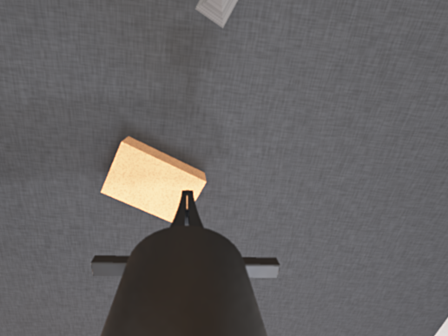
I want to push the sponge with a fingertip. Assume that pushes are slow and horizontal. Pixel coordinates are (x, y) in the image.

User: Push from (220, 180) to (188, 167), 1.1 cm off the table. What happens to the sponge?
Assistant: It slides, and turns counterclockwise by about 15° (seen from above).
